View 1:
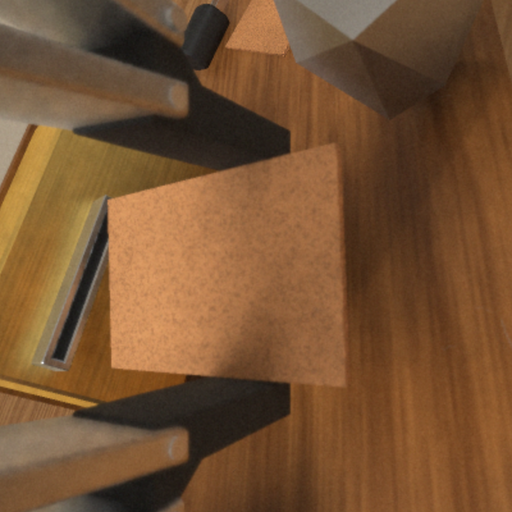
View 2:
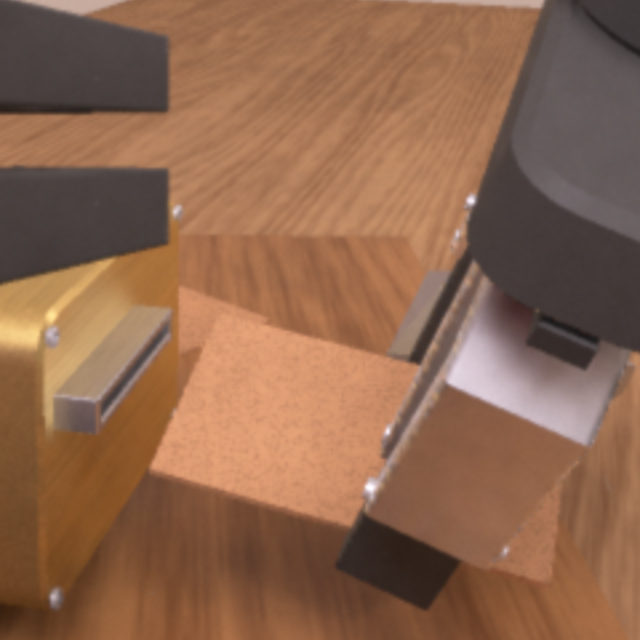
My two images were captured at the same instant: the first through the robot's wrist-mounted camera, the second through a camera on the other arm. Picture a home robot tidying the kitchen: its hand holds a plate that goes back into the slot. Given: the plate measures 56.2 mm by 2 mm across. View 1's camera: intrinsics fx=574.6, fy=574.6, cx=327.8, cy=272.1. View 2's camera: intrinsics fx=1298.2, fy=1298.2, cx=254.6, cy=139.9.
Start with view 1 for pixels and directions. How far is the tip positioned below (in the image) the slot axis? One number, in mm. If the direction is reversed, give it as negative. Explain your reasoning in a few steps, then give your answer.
Tip at x=112, y=283, slot at x=88, y=278
Gap along the axis ≈ 13.4 mm
Pushed straight in, it lands at x=96, y=287
Its miss has a component of 10.7 px down in the image
Scale that way ≈ 2.87 px/mm
Offset = 10.7 / 2.87 = 3.7 mm
=> 3.7
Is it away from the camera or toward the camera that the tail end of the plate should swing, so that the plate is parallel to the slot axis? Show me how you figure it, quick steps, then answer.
Tip at x=112, y=283
50 mm back along its center line: x=209, y=275
If it were straight, that would be at x=187, y=262
The difference has a component of 18.8 px away from the camera
At about 3.15 px/mm, that's 18.8 / 3.15 = 6.0 mm
Its tail end leans asin(6.0 / 50) = 7° that way, so its tip points toward the camera
=> Toward
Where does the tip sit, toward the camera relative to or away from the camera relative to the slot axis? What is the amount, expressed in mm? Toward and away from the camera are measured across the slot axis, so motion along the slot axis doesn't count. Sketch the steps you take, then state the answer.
View 1: tip at x=112, y=283, slot at x=88, y=278
View 2: tip at x=186, y=388, slot at x=138, y=366
Let g be the gap along the axis, d the offset away from view 1's camera, and s the offset downward in view 1
s ≈ 3.7 mm
In view 1 it looks 6.5 mm out along the axis: 0.37 g + 0.93 d - 0.02 s = 6.5
In view 2 it looks 12.9 mm out along the axis: 0.96 g + 0.25 d - 0.13 s = 12.9
Solving: g = 13.5 mm, d = 1.7 mm
=> 1.7 mm away
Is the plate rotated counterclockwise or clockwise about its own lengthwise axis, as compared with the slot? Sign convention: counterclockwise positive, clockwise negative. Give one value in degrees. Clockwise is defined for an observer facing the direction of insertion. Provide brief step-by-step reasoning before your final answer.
Across its tip, its midline runs from x=110, y=201 to x=113, y=366
Matched to the slot, that would run from x=138, y=210 to x=83, y=363
So it's rolled about 22° counterclockwise
=> 22
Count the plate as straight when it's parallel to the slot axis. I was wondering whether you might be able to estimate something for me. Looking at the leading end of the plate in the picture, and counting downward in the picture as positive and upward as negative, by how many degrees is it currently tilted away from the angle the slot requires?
-6°
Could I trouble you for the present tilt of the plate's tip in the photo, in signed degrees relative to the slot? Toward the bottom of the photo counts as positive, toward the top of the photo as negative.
-6°
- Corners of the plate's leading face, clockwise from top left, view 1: x=107, y=201, x=112, y=201, x=116, y=366, x=111, y=366
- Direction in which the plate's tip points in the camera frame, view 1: [-0.78, 0.06, 0.62]
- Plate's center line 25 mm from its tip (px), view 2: x=279, y=413
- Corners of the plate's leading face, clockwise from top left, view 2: x=218, y=313, x=218, y=319, x=149, y=472, x=149, y=467
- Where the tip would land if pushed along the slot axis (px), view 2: x=136, y=382
